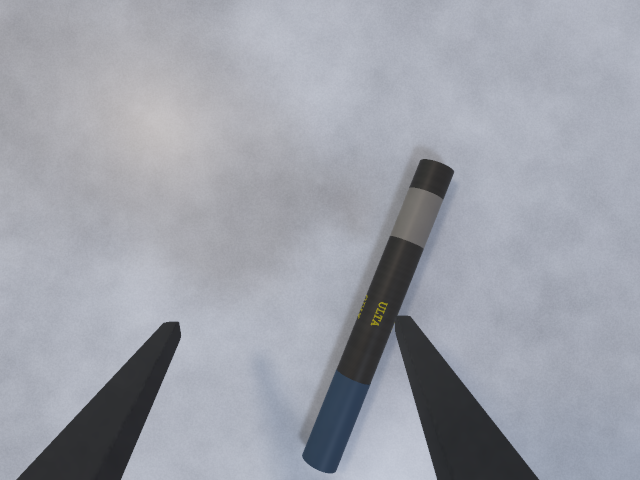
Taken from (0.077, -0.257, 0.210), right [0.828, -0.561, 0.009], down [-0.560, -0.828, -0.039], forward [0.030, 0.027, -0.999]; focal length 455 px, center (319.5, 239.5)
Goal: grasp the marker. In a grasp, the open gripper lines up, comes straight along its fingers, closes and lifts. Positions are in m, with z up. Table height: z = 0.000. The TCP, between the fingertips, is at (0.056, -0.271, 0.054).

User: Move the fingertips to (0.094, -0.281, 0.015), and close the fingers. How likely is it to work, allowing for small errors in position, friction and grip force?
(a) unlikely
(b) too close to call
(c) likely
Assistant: a

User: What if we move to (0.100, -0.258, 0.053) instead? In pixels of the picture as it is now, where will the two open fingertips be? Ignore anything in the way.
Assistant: (266, 225) and (477, 220)

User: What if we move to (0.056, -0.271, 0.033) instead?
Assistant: (196, 320) and (385, 315)

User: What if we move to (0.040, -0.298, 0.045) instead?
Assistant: (191, 413) and (395, 407)

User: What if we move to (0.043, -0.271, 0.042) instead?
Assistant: (160, 343) and (360, 338)

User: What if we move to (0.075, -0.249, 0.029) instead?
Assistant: (208, 244) and (391, 240)
